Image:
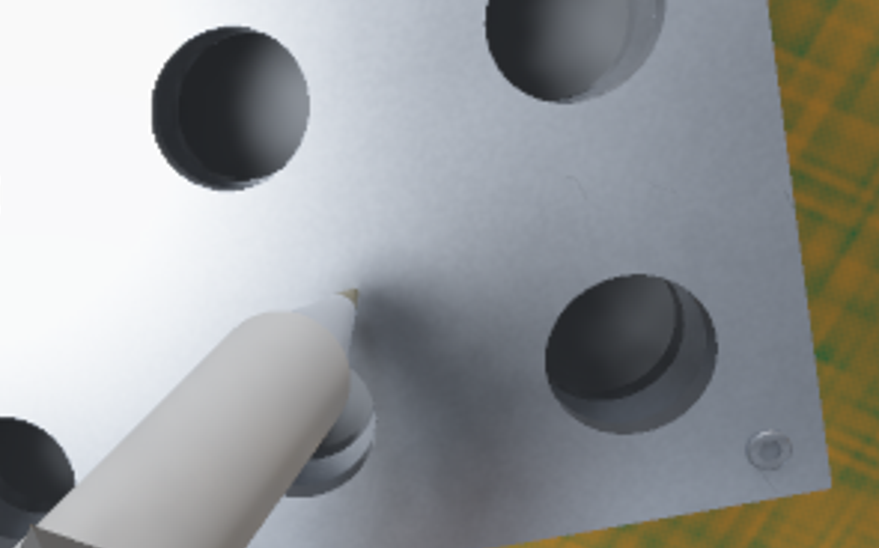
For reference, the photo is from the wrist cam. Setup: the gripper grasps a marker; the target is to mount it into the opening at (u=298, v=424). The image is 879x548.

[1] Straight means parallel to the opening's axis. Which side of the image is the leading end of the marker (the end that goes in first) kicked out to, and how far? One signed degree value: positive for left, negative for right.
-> -12°
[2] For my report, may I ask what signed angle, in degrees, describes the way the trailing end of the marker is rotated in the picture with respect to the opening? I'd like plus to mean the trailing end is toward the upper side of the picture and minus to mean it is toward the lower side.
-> -10°
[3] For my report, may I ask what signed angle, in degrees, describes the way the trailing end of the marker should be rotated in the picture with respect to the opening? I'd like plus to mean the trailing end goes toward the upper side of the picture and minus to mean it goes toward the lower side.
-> +10°
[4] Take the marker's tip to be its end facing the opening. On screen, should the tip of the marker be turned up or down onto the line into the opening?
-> down
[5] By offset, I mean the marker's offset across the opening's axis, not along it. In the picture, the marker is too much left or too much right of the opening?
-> Too much right
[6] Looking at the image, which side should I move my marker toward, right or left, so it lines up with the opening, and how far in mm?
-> Left, 5.0 mm
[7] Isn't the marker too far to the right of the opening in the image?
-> Yes
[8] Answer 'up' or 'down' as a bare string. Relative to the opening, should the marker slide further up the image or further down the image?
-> down
